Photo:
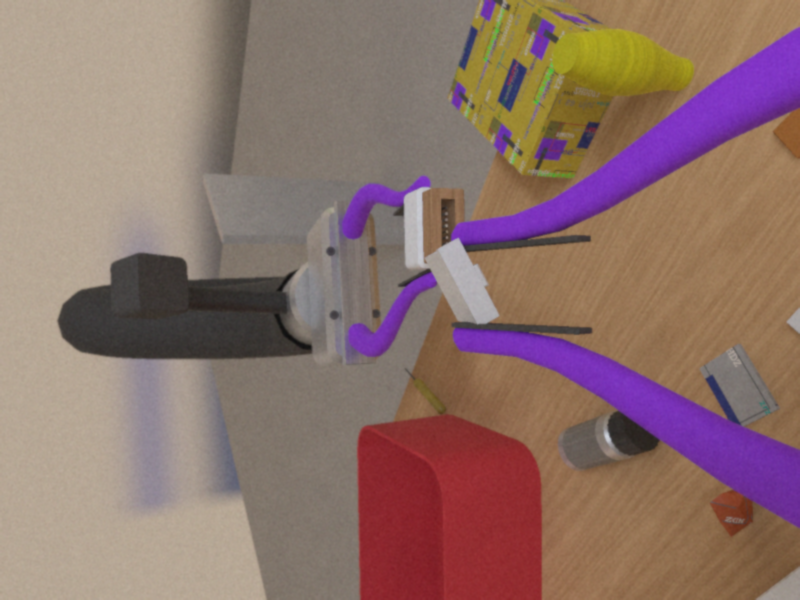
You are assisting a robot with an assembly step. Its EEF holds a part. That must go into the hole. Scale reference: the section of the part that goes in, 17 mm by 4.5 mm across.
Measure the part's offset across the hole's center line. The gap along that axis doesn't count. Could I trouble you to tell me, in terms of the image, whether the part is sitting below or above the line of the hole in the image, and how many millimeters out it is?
Below, 16.3 mm
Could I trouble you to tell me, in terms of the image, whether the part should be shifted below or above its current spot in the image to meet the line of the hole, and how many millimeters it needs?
Above, 16.3 mm
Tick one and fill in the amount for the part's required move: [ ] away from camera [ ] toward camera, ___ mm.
Away from camera, 26.1 mm
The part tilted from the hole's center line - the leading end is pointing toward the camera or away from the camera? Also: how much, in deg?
Away, 9°
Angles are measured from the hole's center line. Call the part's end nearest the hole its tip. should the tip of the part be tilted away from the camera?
no
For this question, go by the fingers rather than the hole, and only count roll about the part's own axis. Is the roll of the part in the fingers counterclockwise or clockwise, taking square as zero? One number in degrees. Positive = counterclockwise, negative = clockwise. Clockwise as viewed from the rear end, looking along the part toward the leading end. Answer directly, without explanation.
+27
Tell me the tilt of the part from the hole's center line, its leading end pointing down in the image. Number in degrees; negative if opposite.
+3
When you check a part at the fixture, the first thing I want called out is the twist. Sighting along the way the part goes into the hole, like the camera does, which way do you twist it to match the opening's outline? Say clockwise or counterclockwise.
clockwise
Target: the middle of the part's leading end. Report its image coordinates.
(449, 285)
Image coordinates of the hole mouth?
(448, 225)
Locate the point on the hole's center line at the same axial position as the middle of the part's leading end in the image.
(534, 202)
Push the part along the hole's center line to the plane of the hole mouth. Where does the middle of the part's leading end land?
(382, 287)
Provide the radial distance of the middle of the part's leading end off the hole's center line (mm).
30.8 mm
